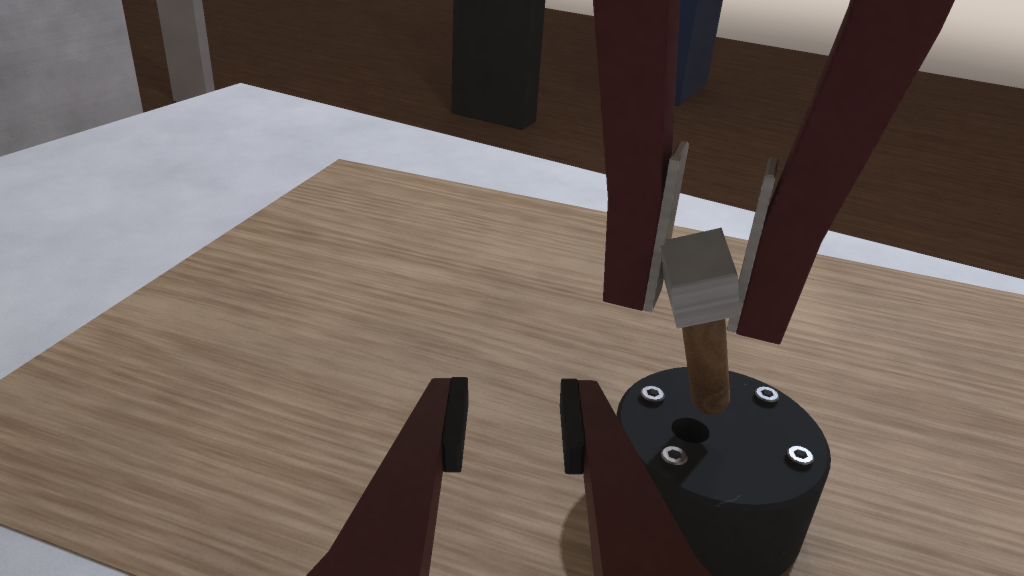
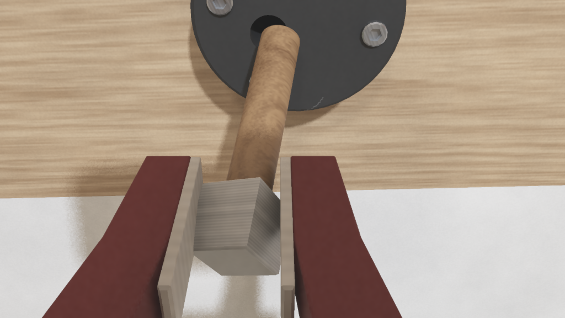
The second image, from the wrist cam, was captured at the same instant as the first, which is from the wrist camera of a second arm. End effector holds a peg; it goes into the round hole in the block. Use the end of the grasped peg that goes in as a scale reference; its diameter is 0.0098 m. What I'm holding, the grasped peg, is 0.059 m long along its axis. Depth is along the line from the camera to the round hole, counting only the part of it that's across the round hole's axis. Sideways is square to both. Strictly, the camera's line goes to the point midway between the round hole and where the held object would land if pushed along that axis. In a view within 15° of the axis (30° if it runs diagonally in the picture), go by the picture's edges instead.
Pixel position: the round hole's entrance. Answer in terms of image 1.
(690, 430)
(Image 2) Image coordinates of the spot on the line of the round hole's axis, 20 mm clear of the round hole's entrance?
(267, 62)
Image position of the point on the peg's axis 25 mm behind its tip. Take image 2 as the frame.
(263, 120)
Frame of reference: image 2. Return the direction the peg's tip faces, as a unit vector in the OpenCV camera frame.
[0.16, -0.84, 0.52]
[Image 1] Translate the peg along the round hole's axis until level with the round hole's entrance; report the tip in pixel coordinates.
(703, 428)
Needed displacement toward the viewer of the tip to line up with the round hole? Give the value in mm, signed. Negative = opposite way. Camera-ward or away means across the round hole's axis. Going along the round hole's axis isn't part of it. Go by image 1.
+2
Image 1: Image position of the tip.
(710, 397)
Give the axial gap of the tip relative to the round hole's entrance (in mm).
11
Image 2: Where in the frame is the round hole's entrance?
(268, 33)
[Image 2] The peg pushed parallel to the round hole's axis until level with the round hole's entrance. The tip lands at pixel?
(280, 25)
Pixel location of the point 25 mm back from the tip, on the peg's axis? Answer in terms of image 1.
(705, 346)
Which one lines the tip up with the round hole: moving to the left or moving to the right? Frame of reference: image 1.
Left
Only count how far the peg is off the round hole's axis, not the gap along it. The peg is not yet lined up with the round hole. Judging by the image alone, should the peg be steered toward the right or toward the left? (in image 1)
Toward the left
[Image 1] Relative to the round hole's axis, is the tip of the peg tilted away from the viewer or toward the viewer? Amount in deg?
25.6° away
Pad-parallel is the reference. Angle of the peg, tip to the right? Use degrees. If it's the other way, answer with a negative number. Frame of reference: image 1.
+9.0
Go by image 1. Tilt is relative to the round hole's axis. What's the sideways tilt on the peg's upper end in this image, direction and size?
Left, 9.3°
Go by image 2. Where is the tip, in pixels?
(280, 39)
